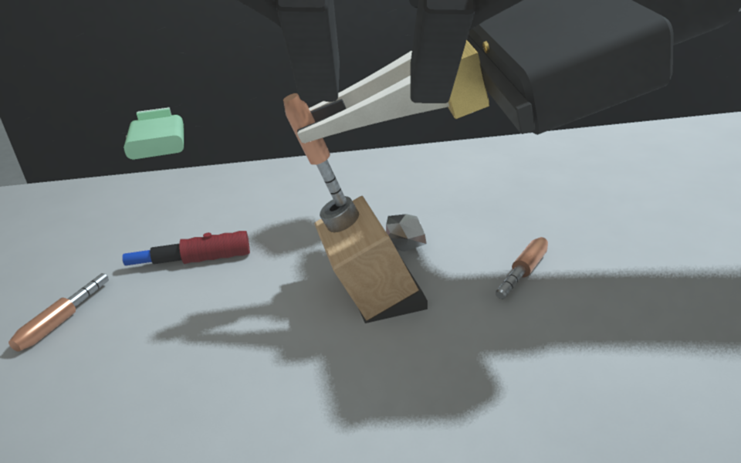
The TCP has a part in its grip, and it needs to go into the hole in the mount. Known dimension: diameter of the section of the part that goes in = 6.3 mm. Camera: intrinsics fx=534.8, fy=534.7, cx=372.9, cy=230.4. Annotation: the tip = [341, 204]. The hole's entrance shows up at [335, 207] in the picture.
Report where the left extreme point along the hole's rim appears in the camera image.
[329, 210]
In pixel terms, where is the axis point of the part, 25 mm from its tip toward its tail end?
[323, 166]
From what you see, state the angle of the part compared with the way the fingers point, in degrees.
90
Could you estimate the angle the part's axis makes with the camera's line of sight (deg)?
60
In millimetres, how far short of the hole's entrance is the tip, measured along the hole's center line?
0 mm
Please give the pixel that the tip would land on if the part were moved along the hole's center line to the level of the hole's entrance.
[342, 204]
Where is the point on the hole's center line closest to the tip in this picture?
[334, 206]
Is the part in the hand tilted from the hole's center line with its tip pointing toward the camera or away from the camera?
Away
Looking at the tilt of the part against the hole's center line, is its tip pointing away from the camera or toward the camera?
Away
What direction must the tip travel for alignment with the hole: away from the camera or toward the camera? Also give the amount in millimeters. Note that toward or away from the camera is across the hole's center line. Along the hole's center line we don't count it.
1 mm away
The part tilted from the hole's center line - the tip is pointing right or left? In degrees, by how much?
4° left
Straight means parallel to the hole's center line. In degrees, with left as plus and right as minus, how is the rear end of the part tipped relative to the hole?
-4°
